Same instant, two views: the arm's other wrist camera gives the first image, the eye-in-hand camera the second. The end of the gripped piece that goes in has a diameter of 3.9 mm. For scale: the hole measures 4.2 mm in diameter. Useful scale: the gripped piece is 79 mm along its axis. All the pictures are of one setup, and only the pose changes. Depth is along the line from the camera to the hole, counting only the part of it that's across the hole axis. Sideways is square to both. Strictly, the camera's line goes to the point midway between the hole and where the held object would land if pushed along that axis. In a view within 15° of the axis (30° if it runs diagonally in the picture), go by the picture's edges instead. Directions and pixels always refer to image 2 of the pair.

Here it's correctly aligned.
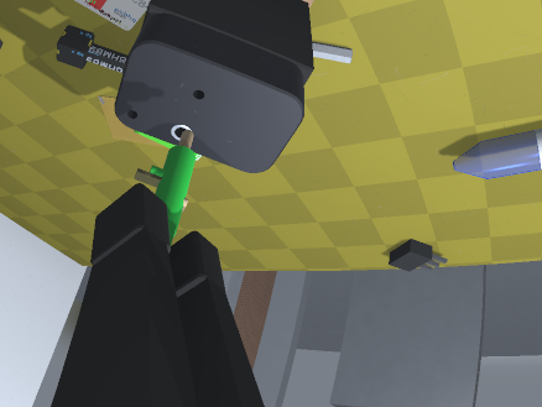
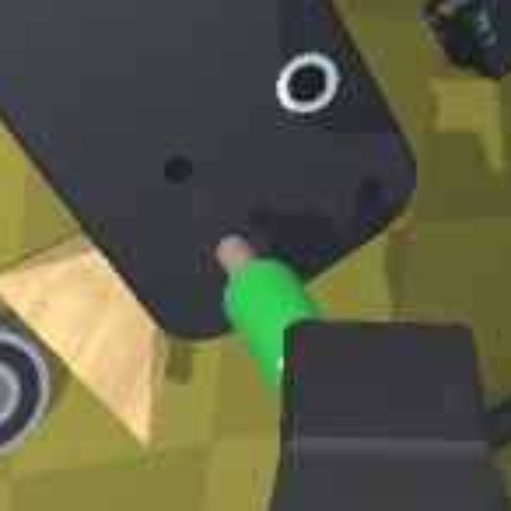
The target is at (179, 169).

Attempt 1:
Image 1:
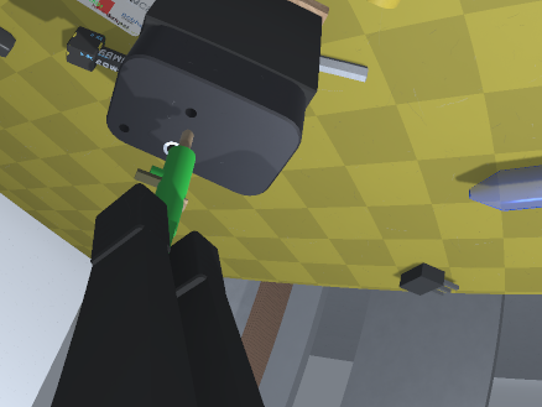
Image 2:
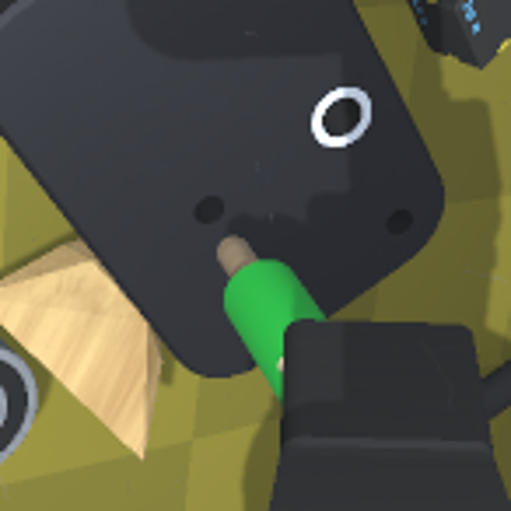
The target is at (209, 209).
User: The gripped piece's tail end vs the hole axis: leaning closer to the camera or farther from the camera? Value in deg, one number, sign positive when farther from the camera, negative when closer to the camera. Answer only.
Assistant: -5
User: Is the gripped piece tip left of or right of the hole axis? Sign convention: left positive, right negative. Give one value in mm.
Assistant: 0.7
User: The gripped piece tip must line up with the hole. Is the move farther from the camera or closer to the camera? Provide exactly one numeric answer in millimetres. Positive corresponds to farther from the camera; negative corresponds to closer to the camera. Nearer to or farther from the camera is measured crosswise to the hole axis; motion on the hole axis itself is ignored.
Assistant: 1.8
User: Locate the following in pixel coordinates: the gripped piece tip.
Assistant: (229, 246)
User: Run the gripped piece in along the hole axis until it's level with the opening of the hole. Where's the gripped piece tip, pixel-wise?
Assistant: (198, 204)
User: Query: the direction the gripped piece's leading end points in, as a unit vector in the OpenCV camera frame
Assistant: [-0.32, -0.50, 0.80]

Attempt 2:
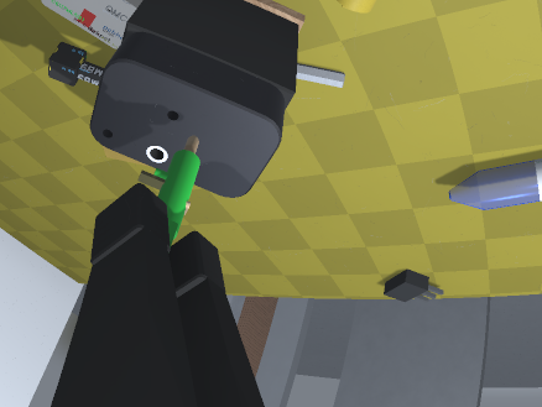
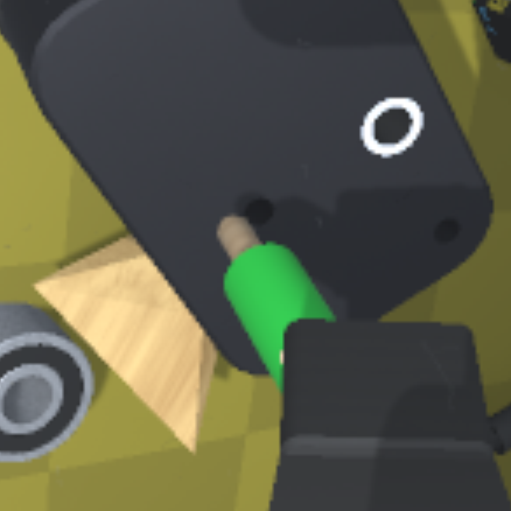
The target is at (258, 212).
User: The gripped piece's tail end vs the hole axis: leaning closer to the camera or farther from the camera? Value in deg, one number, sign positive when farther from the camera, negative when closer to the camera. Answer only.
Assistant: 0
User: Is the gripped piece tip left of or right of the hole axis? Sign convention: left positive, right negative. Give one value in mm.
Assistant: 3.8
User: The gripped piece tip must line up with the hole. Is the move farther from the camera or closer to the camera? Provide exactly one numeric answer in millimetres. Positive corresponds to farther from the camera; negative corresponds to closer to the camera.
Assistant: 9.3
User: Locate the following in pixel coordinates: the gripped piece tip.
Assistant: (230, 224)
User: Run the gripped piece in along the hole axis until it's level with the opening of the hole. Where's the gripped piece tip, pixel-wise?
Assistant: (202, 178)
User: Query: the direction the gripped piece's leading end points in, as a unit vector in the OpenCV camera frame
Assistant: [-0.32, -0.55, 0.77]

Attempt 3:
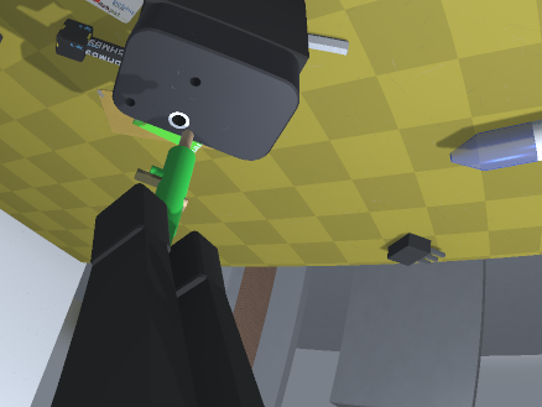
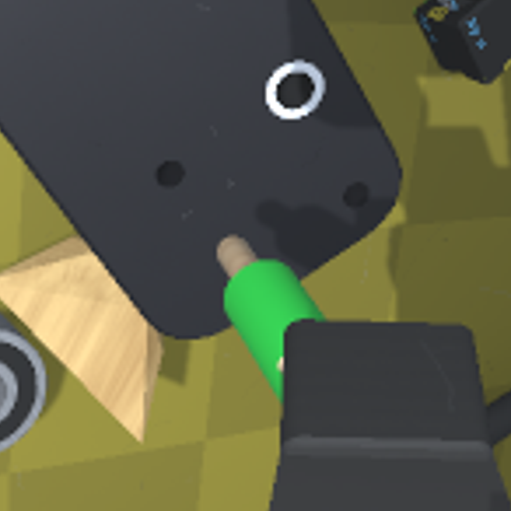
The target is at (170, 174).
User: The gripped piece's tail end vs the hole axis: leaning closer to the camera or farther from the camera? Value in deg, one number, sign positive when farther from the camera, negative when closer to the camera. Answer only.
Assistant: 0
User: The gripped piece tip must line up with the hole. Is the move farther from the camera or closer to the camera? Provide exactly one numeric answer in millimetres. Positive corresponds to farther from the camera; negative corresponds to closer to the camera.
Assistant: 2.7
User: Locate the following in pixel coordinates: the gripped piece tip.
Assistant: (229, 246)
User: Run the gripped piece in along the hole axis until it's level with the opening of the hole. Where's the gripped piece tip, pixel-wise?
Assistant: (169, 154)
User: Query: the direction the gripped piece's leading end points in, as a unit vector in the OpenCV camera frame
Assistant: [-0.32, -0.50, 0.80]
